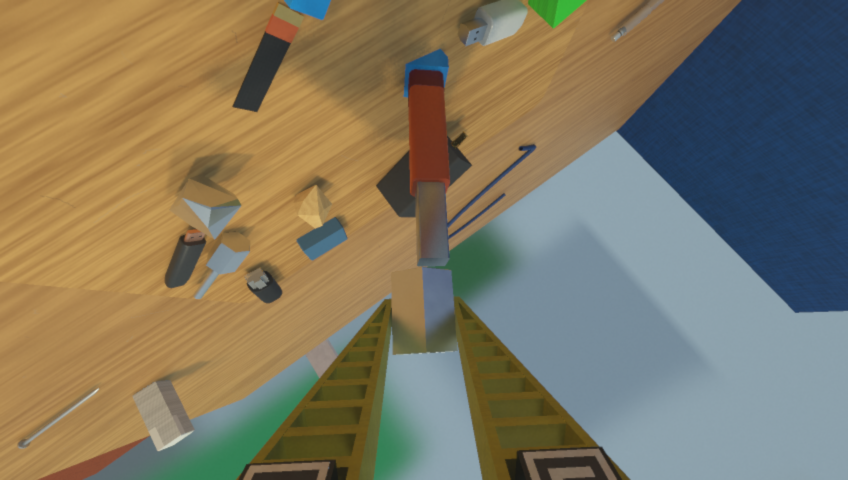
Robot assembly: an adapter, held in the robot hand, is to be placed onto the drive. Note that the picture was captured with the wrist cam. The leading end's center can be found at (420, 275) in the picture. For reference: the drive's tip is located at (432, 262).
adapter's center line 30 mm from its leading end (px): (424, 346)
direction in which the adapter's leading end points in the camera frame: [-0.06, -0.94, 0.33]
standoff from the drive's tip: 4.3 mm
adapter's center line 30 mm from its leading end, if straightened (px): (422, 346)
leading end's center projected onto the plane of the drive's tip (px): (420, 265)
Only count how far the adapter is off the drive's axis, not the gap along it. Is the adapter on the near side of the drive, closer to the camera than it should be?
No
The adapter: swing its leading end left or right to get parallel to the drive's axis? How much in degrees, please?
right, 1 degree
